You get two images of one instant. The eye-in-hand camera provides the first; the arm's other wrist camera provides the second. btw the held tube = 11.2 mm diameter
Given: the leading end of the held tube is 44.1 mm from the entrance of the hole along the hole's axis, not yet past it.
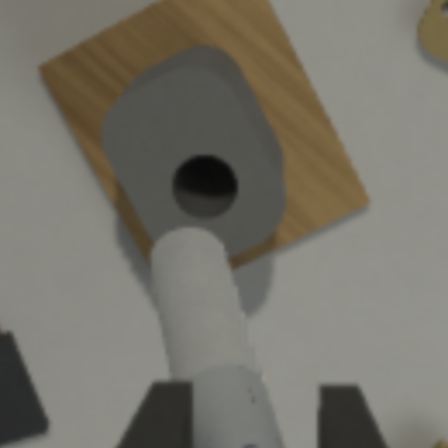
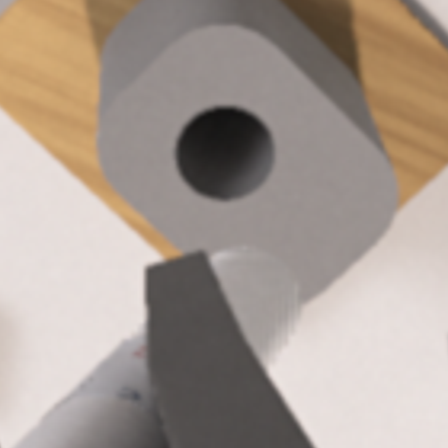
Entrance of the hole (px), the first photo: [204, 186]
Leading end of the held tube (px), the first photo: [186, 257]
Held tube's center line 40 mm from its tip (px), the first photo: [229, 429]
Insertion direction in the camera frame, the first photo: [-0.07, -0.36, 0.93]
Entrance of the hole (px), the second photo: [225, 153]
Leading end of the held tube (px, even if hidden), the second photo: [246, 301]
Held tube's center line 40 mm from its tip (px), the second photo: [145, 421]
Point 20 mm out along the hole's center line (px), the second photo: [233, 213]
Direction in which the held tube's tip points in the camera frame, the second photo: [0.18, -0.19, 0.96]
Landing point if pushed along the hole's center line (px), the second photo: [225, 154]
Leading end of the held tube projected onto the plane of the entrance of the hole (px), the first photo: [204, 186]
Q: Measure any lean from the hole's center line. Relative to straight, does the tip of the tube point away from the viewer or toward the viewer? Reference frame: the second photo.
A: away
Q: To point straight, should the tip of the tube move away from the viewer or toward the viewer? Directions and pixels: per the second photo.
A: toward
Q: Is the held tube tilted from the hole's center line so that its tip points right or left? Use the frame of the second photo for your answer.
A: Right
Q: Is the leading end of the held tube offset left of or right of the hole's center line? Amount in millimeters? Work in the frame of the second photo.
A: 0.0 mm
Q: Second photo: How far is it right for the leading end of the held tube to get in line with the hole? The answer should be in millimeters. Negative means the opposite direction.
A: 0.0
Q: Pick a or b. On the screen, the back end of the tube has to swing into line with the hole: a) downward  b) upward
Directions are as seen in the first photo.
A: b
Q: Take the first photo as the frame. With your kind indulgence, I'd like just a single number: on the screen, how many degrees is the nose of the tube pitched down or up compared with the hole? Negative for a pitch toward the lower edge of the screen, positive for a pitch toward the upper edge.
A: +14°
